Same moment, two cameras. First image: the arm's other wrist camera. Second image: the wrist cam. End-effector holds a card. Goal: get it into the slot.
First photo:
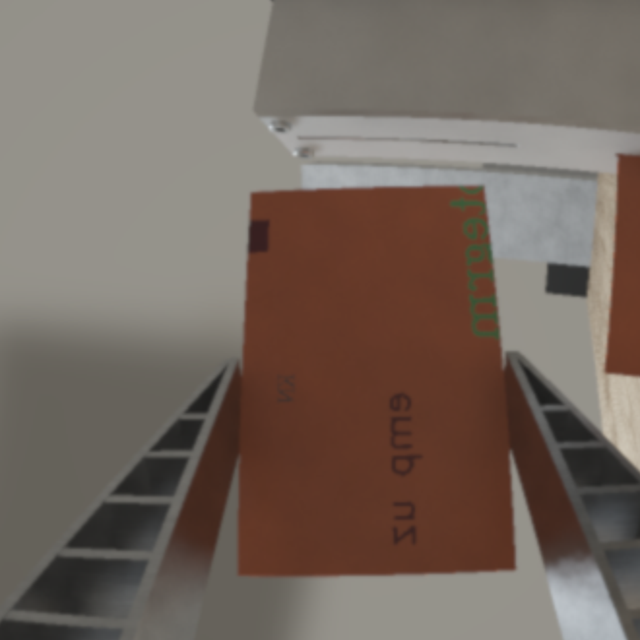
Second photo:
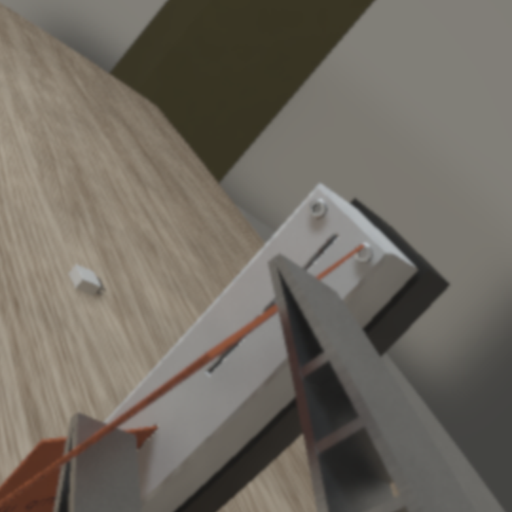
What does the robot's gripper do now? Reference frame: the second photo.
Tilt the card's back end 17 degrees up in the image and 5 degrees away from the camera, pivoting on its tip. Roll it 12 degrees counterclockwise, as seen from its back end. Move the card 9.6 mm away from the camera. Then guide it straight in.
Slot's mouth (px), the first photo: (404, 139)
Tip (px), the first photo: (367, 187)
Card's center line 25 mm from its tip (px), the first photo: (370, 284)
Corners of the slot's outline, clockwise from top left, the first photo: (302, 137), (512, 144), (512, 146), (304, 139)
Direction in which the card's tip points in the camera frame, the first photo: [-0.01, -0.95, 0.30]
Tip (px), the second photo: (281, 307)
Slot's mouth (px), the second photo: (270, 306)
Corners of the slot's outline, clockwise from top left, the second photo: (332, 236), (335, 239), (211, 372), (209, 369)
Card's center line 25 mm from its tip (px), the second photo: (243, 334)
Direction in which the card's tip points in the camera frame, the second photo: [0.50, -0.21, 0.84]
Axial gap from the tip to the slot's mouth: 15.3 mm
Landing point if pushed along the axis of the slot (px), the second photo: (302, 311)
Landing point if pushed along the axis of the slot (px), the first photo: (374, 126)
